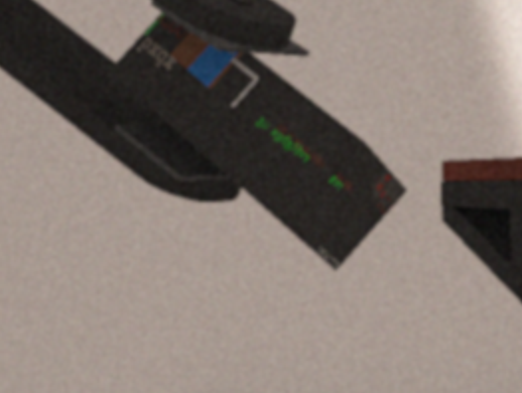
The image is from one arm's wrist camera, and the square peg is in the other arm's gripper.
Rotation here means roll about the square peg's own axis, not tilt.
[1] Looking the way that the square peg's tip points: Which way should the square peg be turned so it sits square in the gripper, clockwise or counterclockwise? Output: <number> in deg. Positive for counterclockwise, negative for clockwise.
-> -31

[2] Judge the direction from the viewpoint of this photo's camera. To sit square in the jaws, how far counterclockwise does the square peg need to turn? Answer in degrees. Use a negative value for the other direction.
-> 31

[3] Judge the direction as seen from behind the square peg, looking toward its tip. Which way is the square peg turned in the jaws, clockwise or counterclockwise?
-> counterclockwise
